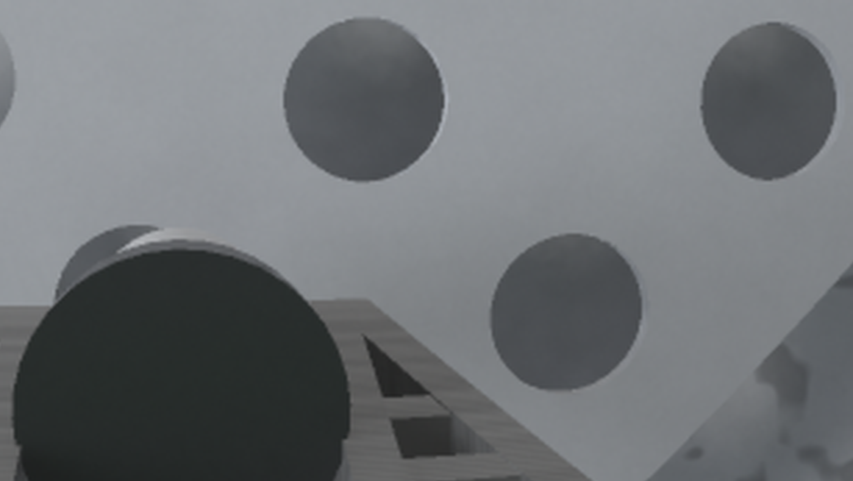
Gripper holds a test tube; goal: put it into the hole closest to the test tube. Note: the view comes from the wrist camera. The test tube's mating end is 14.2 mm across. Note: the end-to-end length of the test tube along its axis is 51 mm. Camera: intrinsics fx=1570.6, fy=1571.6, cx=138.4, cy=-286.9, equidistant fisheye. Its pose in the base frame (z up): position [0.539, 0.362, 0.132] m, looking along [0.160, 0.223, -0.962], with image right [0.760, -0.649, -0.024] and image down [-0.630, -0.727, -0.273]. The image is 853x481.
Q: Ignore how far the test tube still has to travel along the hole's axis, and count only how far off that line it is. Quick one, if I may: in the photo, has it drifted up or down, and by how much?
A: Up, 1 mm
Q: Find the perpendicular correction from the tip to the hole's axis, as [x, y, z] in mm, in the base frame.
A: [-3.3, 1.8, 0.0]
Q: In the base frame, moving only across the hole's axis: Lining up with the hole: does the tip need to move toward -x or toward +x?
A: -x
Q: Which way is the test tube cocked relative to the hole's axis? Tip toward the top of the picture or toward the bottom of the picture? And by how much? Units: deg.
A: 0 degrees
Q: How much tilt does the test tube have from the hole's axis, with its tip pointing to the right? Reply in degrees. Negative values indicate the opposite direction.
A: 0
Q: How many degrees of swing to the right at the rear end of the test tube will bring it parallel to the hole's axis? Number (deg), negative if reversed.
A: 0
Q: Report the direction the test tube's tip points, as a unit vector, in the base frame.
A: [0.00, 0.00, -1.00]
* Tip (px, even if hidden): (179, 311)
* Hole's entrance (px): (138, 307)
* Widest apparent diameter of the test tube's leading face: 155 px
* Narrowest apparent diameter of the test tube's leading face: 150 px
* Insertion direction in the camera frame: [0.02, 0.27, 0.96]
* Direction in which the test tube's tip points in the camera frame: [0.02, 0.27, 0.96]
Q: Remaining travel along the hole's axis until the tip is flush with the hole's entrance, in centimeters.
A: Hard to tell when looking along the axis: roughly 0.3 to 1.8 cm. A side view would help.
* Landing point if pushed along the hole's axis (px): (179, 299)
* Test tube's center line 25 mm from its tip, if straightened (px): (180, 349)
